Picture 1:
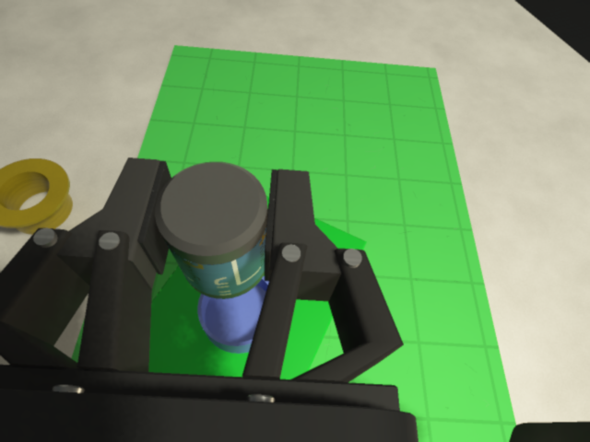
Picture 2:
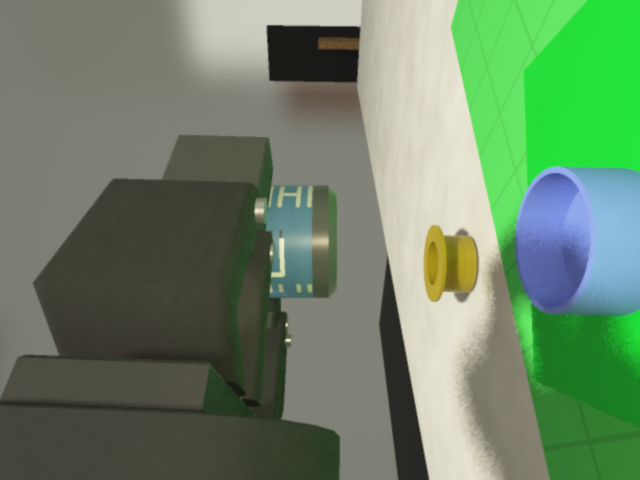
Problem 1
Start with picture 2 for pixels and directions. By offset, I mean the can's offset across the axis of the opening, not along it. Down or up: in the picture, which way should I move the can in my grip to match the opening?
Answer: up
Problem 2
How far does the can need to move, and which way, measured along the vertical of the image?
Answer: 1.7 mm toward the top
